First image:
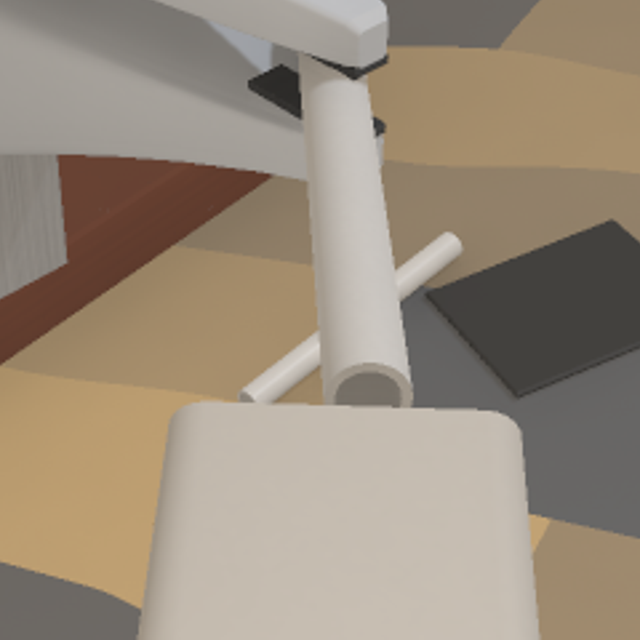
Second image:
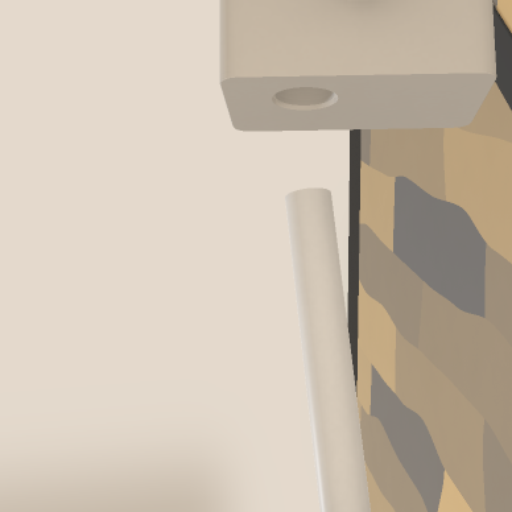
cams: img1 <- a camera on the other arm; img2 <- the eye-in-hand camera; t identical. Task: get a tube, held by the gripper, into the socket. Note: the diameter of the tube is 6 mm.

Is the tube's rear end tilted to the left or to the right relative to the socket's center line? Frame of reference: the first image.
Left

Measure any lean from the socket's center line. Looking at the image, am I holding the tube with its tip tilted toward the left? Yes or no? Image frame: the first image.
No
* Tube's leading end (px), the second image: (308, 195)
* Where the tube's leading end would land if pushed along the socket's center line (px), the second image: (306, 109)
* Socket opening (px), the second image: (304, 99)

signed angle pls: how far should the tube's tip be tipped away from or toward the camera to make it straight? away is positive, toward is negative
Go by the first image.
+5°
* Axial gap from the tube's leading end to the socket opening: 11.6 mm

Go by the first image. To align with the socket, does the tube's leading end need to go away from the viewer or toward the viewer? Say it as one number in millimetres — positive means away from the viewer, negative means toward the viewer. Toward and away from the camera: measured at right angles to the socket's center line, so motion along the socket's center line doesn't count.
-0.1
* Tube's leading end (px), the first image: (368, 398)
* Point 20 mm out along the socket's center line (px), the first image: (312, 314)

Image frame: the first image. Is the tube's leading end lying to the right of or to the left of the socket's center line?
Right
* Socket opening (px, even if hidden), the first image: (300, 523)
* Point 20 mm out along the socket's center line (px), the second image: (308, 254)
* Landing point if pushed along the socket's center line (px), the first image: (366, 527)
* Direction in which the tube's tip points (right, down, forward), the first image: [0.03, 0.50, -0.86]
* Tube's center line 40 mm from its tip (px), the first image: (337, 116)
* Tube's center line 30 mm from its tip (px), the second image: (335, 429)
